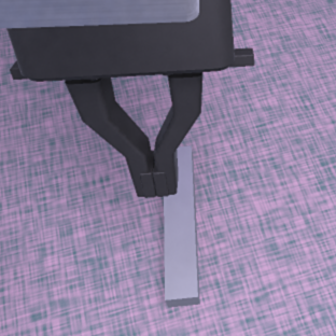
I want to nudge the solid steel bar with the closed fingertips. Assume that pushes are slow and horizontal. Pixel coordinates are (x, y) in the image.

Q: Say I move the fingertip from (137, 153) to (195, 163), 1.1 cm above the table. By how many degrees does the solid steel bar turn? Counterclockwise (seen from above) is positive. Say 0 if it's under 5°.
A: -25
